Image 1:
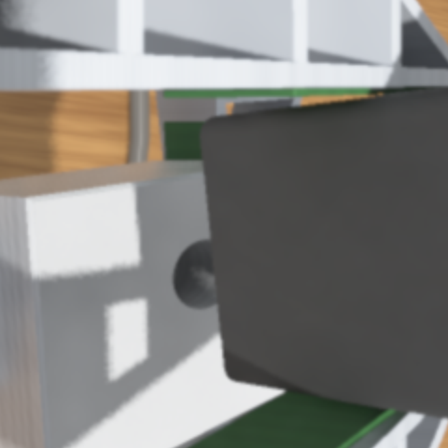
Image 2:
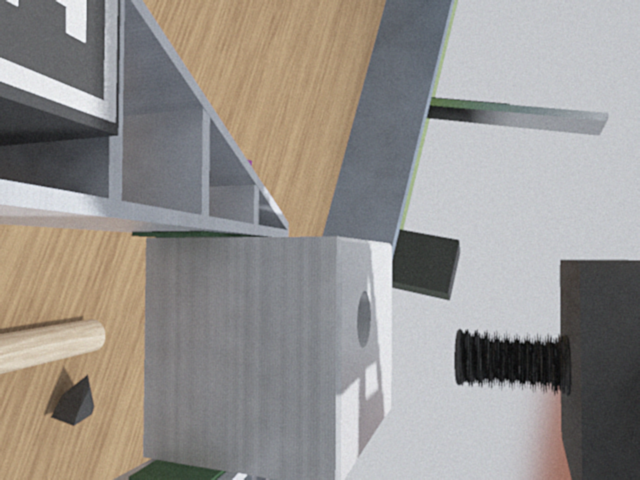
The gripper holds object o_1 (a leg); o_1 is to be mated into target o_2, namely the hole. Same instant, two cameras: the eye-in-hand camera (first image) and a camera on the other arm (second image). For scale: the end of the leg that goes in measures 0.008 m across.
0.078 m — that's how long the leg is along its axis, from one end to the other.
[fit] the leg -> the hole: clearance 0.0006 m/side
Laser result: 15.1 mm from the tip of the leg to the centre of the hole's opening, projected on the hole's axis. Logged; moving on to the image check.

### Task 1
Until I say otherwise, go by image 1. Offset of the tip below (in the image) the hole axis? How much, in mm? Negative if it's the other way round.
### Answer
-6.2

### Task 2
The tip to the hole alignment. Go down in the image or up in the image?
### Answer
down

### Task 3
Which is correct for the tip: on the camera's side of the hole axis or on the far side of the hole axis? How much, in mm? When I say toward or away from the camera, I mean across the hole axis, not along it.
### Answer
camera's side, 5.6 mm

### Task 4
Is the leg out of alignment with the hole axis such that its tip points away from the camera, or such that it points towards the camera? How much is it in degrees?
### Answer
away, 1 degree

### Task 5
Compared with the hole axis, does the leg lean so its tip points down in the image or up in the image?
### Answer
down
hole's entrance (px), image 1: (204, 274)
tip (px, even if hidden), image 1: (245, 228)
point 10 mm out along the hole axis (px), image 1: (249, 280)
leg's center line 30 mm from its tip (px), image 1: (424, 228)
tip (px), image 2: (457, 356)
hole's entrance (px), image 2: (364, 319)
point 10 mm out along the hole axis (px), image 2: (426, 322)
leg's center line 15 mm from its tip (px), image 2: (579, 366)
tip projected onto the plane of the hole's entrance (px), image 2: (351, 349)
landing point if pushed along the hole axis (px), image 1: (176, 221)

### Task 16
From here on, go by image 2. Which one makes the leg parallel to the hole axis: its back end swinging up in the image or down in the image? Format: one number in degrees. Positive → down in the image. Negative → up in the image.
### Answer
0
